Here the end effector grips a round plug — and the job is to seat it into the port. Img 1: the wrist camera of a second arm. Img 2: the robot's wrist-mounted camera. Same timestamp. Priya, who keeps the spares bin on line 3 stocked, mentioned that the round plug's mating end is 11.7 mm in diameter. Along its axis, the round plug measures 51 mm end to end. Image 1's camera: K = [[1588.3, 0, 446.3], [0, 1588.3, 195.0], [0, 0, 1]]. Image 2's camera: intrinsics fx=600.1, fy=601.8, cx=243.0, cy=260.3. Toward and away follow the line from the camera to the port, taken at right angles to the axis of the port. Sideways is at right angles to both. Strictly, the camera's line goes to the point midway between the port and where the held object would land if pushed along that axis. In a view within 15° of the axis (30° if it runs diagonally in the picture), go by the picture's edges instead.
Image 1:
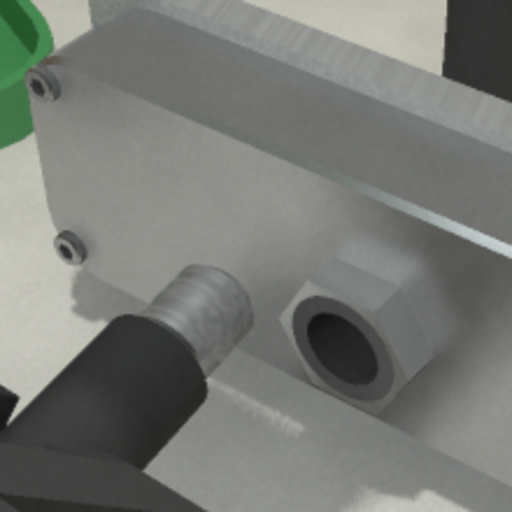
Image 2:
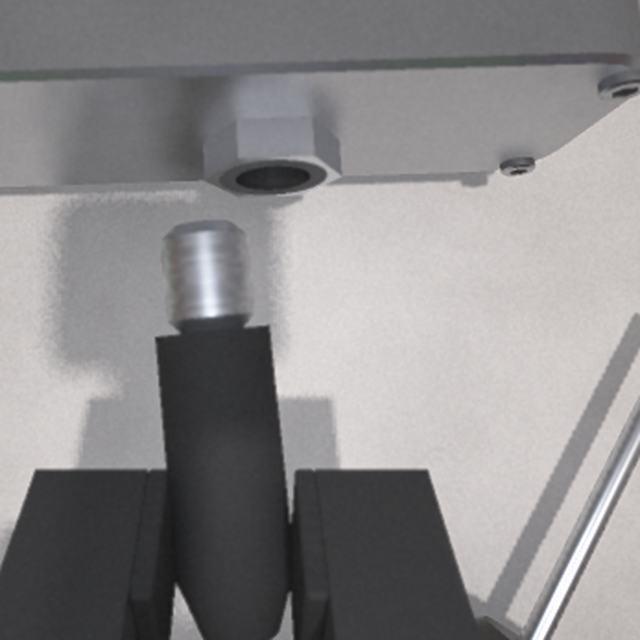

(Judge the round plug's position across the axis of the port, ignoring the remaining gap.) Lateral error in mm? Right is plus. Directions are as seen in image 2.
-10.5 mm
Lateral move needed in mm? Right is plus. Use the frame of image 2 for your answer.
10.5 mm
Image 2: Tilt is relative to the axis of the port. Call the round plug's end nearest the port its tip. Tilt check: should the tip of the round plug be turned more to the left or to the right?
right
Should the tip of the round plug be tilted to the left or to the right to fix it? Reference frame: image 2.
The tip should be tilted to the right.
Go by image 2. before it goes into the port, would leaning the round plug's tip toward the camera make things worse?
yes
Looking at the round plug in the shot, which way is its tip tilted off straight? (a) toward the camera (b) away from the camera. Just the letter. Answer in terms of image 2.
a
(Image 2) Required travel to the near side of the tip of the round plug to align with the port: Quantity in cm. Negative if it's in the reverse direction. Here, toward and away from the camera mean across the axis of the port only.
-1.27
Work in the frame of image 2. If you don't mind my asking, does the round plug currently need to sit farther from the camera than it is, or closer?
farther
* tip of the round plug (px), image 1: (224, 291)
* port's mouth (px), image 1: (342, 349)
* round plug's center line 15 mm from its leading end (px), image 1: (152, 367)
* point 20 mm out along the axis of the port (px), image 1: (247, 438)
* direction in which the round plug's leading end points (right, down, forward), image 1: [0.50, -0.58, 0.65]
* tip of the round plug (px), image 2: (202, 226)
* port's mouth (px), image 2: (273, 178)
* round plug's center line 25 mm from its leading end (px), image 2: (220, 415)
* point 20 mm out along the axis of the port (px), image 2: (278, 304)
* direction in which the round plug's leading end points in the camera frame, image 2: [-0.10, -0.99, 0.11]
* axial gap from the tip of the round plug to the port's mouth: 1.06 cm
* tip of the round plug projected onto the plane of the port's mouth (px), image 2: (201, 151)
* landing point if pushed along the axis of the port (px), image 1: (276, 248)
